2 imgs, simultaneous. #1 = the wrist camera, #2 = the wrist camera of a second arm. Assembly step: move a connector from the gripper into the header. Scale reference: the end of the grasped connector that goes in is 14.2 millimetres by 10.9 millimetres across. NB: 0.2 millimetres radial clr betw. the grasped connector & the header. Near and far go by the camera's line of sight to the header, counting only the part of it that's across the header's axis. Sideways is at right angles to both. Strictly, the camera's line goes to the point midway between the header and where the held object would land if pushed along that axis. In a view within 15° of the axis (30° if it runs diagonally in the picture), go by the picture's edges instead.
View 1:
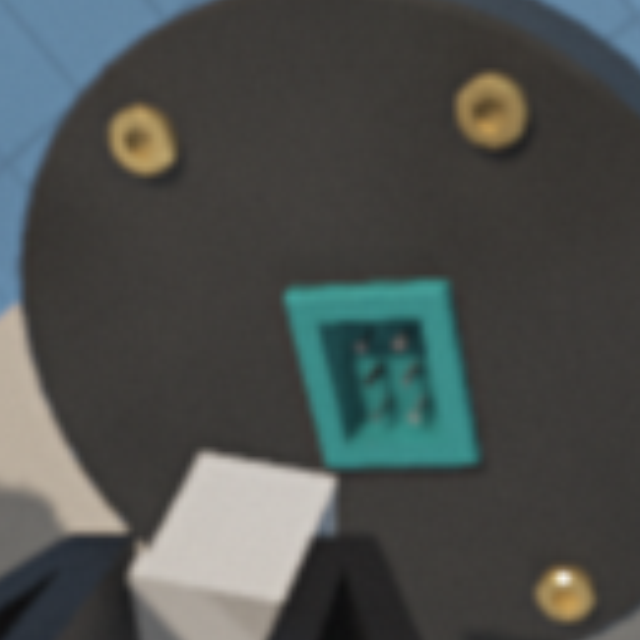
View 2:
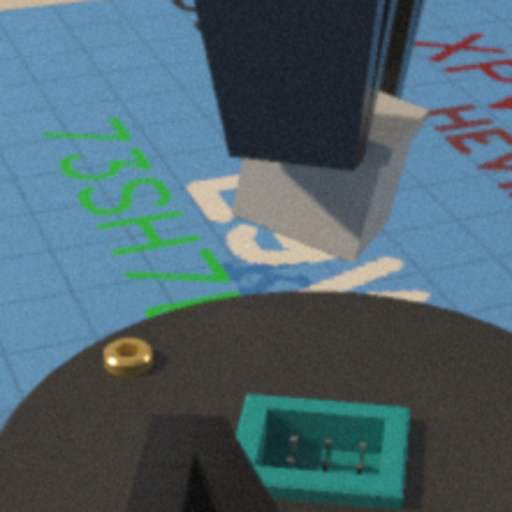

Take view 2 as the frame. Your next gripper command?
Swing the connector's rear end 11° to the left, pivoting on its leading end. Roll it 16° anticlockwise, as seen from its rear end. Shift the connector 2 mm to the right. Then push it straight in.

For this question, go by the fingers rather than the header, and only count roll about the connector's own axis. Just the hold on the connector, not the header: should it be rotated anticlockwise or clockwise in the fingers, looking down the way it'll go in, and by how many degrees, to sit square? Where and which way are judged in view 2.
Anticlockwise, 6°

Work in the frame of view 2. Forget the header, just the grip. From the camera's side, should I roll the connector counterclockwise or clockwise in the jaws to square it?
counterclockwise

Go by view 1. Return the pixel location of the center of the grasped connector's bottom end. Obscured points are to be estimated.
(273, 524)

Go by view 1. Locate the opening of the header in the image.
(382, 383)

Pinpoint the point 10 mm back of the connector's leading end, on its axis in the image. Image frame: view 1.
(233, 614)

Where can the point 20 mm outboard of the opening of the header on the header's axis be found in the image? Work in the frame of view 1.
(319, 482)

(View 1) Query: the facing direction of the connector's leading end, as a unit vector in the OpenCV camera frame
[0.14, -0.66, 0.74]

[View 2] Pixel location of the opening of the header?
(321, 441)

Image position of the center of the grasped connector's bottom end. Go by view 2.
(310, 219)

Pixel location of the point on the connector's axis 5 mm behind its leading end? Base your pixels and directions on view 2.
(320, 179)

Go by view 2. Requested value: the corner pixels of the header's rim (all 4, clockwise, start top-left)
(267, 408), (385, 418), (378, 476), (253, 465)

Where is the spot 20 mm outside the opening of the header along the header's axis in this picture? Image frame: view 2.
(326, 299)

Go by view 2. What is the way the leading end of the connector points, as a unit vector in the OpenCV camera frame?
[-0.23, 0.80, 0.55]

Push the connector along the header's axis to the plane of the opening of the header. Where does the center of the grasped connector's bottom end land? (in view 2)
(304, 440)

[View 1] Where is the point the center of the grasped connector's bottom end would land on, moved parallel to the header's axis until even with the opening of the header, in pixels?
(377, 366)
